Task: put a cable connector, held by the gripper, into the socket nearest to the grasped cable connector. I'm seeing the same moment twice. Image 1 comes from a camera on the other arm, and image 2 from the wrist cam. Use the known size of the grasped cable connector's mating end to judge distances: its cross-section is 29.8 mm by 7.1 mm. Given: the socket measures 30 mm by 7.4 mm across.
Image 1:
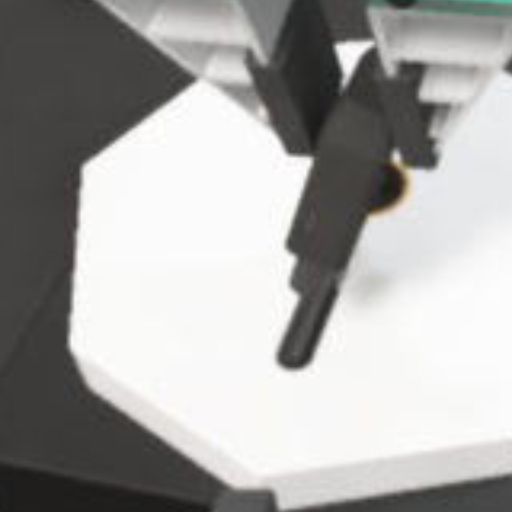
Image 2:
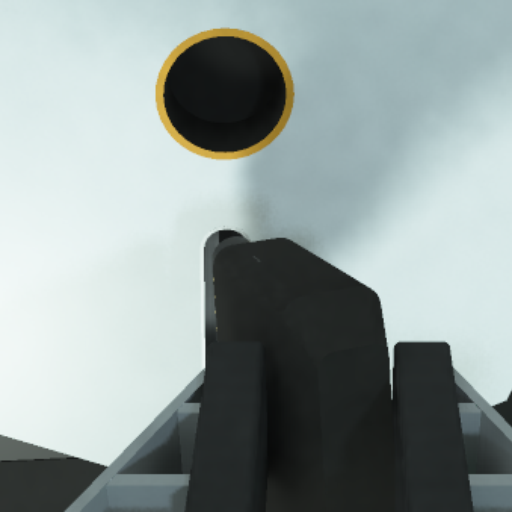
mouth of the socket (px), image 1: (312, 311)
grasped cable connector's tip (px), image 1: (320, 250)
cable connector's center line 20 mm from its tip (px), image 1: (347, 179)
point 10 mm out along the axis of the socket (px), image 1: (307, 283)
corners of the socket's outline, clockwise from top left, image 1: (318, 255), (349, 262), (306, 372), (271, 365)
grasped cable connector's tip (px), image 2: (238, 331)
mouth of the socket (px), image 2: (226, 311)
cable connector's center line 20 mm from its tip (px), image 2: (283, 373)
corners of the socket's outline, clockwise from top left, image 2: (203, 230), (248, 229), (248, 387), (205, 388)
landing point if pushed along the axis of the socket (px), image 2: (236, 283)
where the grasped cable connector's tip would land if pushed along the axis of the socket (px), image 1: (327, 294)
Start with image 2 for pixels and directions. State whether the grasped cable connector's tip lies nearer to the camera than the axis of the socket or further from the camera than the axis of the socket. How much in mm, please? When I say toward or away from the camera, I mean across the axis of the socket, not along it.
5.0 mm nearer
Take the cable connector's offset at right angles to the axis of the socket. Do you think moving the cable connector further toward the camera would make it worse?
Yes
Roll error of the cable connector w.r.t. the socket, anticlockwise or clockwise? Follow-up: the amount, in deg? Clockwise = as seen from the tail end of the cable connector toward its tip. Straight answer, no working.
1° anticlockwise
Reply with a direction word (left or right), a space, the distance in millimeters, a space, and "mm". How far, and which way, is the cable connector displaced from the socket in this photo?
right 1.8 mm
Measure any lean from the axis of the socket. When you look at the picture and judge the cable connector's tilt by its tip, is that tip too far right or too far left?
The tip is too far left.
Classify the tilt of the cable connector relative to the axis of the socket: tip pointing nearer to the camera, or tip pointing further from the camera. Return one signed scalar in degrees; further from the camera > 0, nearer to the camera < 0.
+12
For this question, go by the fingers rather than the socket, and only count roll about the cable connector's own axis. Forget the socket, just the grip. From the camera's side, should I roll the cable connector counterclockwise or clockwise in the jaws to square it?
clockwise
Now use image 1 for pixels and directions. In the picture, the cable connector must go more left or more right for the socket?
More left
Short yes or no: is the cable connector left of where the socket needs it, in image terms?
No
